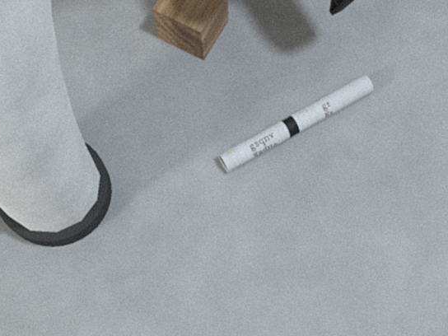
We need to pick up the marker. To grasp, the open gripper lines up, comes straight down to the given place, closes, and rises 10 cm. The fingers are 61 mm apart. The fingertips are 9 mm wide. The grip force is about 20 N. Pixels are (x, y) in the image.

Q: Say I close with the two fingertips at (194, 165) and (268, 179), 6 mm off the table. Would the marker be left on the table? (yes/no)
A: yes
